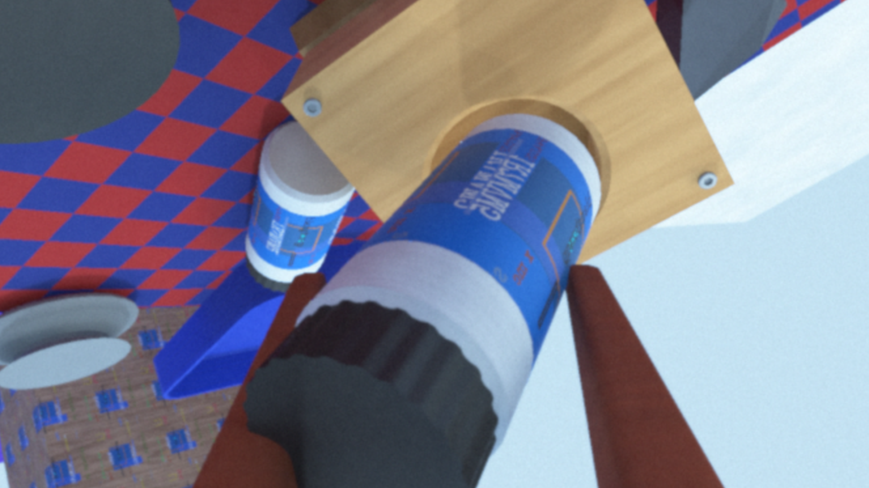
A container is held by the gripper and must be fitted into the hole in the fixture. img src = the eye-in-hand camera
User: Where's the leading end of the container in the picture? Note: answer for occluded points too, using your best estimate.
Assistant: (524, 183)
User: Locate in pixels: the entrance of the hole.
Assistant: (515, 184)
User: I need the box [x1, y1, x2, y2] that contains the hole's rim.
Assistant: [429, 101, 603, 256]
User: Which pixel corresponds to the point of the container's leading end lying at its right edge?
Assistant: (591, 176)
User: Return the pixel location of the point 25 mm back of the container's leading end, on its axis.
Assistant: (491, 234)
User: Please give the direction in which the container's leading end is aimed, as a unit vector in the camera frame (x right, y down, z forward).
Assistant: [0.40, -0.49, 0.77]
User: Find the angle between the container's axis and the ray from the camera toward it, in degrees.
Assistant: 29
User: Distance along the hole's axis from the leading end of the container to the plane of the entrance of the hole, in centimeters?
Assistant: 1.42 cm
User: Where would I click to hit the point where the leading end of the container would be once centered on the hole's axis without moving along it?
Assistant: (521, 212)
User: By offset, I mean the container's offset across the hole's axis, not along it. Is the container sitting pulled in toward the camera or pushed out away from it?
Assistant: Pulled in toward the camera, 7.4 mm.
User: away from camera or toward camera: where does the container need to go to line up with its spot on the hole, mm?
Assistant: away from camera, 7.4 mm
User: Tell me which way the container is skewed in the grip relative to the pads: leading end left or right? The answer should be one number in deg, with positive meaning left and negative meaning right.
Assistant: -22
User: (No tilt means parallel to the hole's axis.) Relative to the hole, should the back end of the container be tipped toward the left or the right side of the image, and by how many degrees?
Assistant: Toward the right side, 21 degrees
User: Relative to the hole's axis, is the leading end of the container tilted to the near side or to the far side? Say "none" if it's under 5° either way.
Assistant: Far side
